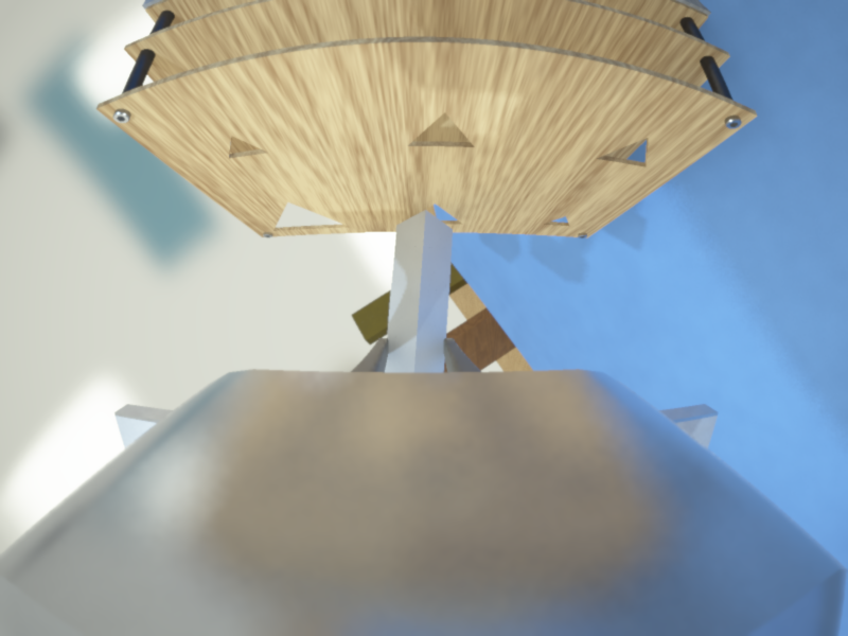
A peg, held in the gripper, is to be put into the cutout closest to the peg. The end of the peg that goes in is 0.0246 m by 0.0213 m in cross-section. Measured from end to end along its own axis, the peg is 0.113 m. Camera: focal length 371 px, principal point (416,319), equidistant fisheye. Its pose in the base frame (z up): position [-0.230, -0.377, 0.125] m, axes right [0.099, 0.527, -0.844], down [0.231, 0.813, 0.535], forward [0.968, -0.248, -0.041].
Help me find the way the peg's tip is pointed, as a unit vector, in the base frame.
[-0.15, -0.79, -0.60]

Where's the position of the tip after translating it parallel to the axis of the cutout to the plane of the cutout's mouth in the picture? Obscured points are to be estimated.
(424,216)

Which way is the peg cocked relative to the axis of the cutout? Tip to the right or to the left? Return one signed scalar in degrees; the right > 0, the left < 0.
4

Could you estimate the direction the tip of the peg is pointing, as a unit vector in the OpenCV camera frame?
[0.07, -0.99, 0.07]

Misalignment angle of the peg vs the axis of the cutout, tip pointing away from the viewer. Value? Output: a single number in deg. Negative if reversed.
-1

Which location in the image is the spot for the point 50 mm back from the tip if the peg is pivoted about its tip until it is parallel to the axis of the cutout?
(425,342)

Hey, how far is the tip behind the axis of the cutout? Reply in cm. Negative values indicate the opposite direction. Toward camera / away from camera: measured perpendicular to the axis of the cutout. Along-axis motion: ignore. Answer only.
-0.19

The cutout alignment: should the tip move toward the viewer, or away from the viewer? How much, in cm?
away, 0.19 cm

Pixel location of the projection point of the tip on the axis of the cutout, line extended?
(433,223)

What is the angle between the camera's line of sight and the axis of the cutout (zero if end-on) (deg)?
69°

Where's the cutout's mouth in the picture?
(433,217)

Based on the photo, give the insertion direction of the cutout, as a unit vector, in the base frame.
[-0.15, -0.83, -0.54]

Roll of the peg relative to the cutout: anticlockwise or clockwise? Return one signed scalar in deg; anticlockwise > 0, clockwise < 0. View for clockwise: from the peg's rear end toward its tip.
0

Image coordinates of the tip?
(424,221)

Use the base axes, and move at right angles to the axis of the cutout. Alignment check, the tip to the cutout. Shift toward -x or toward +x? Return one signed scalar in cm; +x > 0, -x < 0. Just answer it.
0.21

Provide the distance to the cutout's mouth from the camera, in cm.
15.9 cm

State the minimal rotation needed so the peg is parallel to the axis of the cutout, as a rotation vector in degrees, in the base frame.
[-4, 0, 1]

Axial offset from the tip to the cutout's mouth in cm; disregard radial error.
0.25 cm

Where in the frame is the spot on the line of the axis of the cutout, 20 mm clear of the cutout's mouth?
(434,263)
